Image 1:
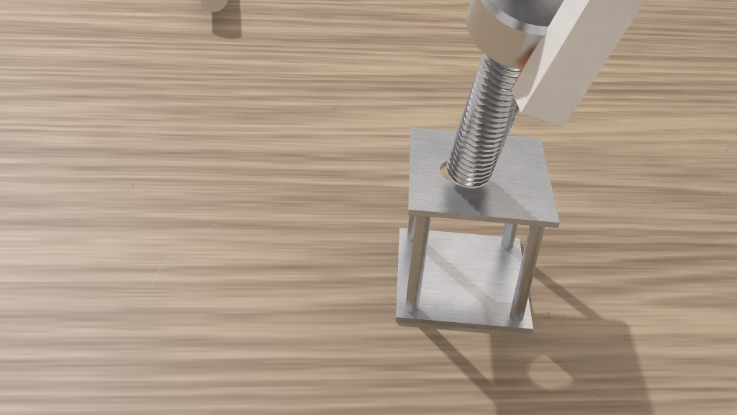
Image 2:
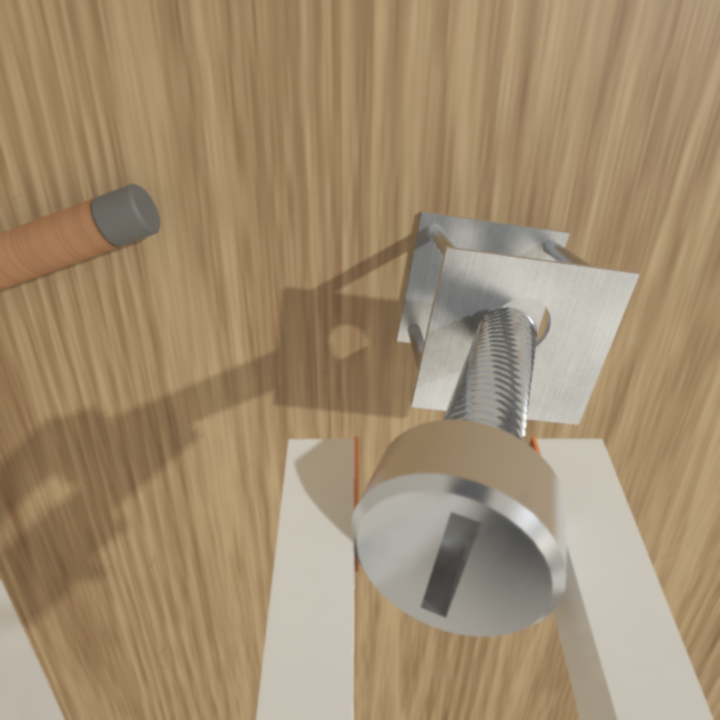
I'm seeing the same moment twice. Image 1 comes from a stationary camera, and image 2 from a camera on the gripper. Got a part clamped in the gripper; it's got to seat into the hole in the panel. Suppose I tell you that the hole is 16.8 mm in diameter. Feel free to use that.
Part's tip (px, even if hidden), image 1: (468,170)
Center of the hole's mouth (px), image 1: (463,171)
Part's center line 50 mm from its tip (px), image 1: (505,70)
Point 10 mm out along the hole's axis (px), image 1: (467,147)
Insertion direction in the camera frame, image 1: [-0.07, 0.81, 0.58]
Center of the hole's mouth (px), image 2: (520,326)
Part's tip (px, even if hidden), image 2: (506,332)
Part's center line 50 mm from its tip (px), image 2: (480,438)
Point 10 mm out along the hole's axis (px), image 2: (532,341)
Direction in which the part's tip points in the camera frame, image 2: [0.34, -0.45, 0.83]
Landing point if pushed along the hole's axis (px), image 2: (503,327)
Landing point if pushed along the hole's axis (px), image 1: (467,179)

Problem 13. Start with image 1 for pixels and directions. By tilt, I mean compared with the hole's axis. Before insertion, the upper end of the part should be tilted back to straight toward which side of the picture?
Left

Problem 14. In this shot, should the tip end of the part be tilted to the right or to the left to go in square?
It should be tilted to the right.

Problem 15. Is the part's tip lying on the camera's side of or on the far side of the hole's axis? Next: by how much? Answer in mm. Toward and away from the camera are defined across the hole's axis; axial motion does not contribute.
Camera's side, 4.7 mm

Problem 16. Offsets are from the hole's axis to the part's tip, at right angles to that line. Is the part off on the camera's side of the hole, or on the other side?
the camera's side

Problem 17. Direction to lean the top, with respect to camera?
Away from the camera.

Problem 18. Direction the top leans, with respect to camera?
Toward the camera.
